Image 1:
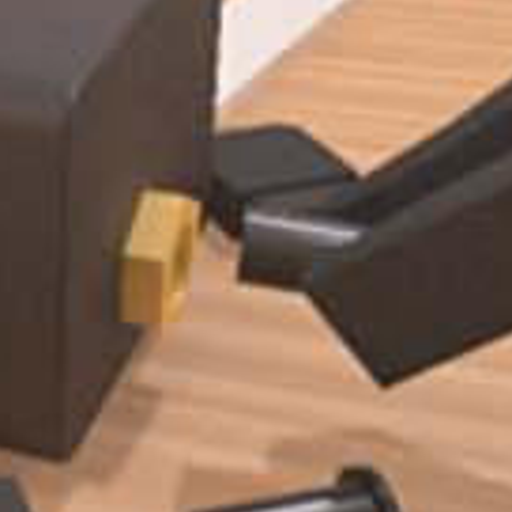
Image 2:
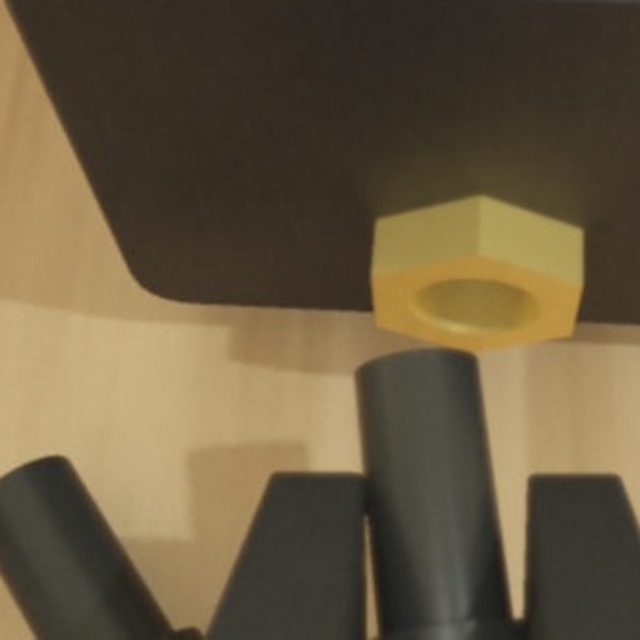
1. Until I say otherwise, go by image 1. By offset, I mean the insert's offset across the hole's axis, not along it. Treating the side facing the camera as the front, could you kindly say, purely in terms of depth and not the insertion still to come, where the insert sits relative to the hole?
In front of it
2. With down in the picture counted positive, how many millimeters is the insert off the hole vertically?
-5.0 mm
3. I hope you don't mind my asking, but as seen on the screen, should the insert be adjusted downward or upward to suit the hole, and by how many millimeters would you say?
Downward, 5.0 mm
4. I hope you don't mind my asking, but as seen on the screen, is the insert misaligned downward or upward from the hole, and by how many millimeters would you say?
Upward, 5.0 mm
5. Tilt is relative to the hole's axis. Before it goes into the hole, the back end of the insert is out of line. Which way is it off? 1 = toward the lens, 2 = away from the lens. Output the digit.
2
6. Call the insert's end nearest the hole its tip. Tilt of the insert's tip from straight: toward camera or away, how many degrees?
Toward, 11.1°
